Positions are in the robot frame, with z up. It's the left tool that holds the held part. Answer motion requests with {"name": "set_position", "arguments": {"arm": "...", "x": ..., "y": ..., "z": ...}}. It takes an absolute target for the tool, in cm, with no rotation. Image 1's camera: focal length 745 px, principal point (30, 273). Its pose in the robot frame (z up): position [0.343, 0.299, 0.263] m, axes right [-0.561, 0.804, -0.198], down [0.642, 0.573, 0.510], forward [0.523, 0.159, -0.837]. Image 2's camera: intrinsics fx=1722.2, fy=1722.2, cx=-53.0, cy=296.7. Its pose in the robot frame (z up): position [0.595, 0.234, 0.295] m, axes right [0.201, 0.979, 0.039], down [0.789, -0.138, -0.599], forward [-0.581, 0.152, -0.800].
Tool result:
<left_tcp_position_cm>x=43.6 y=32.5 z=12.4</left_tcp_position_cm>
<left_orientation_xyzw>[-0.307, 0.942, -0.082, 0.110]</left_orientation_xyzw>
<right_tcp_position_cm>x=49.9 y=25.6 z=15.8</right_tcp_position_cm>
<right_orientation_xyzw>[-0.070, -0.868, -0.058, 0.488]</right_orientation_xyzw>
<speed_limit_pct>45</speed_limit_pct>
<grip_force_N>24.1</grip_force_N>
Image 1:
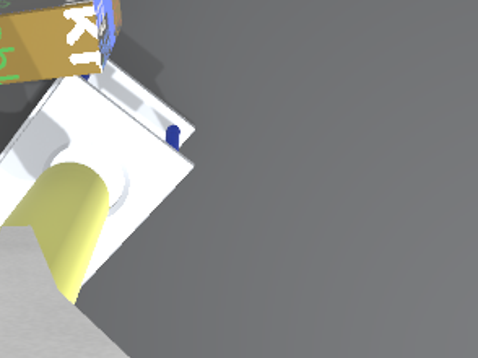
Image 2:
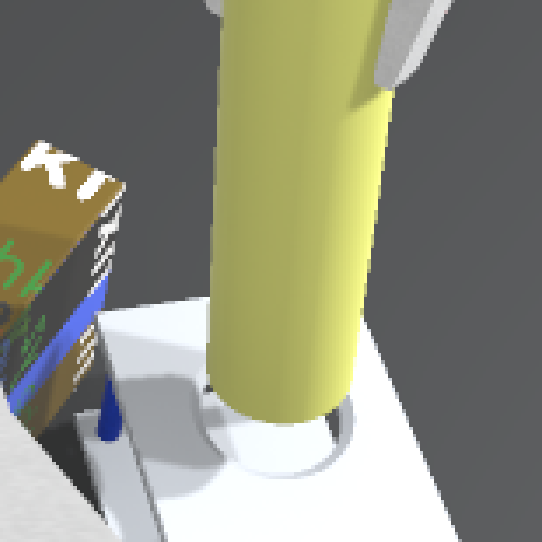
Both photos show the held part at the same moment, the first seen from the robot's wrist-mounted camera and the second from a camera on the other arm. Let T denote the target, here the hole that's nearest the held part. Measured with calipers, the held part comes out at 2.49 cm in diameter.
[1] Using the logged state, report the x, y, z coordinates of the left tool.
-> x=43.6 y=32.5 z=12.4
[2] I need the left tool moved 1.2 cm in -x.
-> {"name": "set_position", "arguments": {"arm": "left", "x": 42.4, "y": 32.5, "z": 12.4}}
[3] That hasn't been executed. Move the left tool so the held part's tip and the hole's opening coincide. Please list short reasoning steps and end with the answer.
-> Now at x=43.6 y=32.5 z=12.4
Move by x=-0.1 y=0.2 z=-1.3
x: 43.6 - 0.1 = 43.5
y: 32.5 + 0.2 = 32.7
z: 12.4 - 1.3 = 11.1
=> {"name": "set_position", "arguments": {"arm": "left", "x": 43.5, "y": 32.7, "z": 11.1}}
